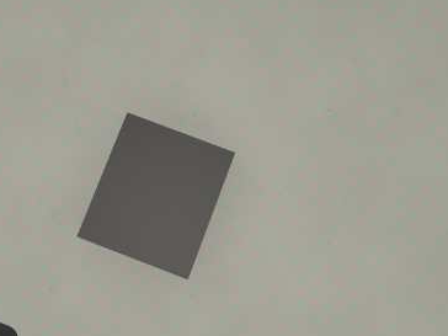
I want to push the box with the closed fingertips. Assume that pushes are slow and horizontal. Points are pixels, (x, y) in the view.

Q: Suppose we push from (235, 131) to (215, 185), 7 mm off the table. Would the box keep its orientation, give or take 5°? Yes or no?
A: No
